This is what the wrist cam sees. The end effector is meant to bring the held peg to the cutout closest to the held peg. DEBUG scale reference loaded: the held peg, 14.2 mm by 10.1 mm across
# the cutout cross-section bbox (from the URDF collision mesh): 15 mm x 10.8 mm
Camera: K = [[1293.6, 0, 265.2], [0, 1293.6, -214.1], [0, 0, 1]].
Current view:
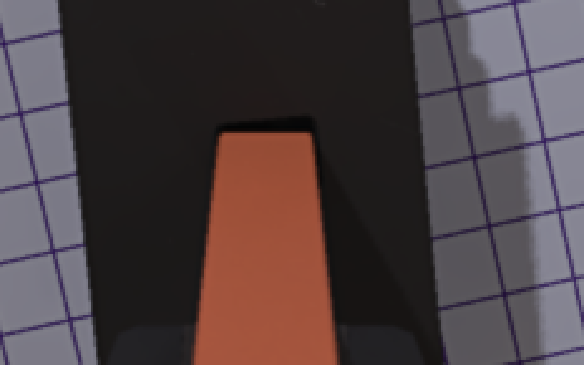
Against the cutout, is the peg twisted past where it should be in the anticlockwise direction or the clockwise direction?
clockwise

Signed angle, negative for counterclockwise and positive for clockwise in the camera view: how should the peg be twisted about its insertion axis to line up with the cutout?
-6°

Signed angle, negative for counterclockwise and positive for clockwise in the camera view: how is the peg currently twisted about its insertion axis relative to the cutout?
6°

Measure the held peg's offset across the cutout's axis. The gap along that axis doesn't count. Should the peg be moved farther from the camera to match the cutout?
No

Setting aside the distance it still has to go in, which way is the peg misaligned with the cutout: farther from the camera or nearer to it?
Farther

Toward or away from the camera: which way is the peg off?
Away from the camera
